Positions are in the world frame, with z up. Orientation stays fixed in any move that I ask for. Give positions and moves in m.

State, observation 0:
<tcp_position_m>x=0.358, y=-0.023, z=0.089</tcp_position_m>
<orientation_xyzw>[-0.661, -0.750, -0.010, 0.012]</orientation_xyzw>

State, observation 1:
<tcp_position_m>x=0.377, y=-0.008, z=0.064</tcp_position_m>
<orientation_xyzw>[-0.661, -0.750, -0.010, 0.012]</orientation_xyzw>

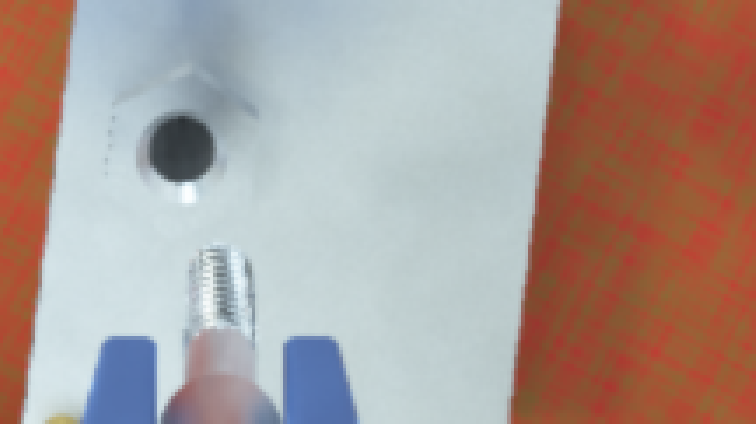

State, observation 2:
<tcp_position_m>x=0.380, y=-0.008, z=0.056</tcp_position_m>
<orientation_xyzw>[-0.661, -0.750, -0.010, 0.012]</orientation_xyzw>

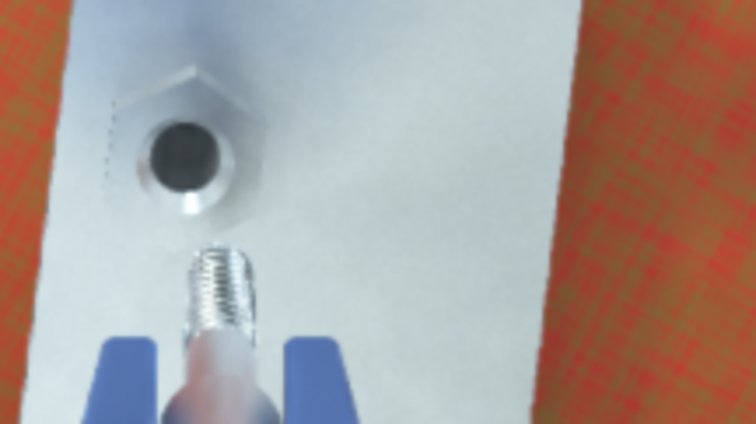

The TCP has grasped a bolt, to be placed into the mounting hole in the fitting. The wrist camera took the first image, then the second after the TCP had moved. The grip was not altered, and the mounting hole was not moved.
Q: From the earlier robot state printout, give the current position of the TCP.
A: x=0.380, y=-0.008, z=0.056
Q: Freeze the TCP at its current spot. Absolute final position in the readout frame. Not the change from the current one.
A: x=0.380, y=-0.008, z=0.056
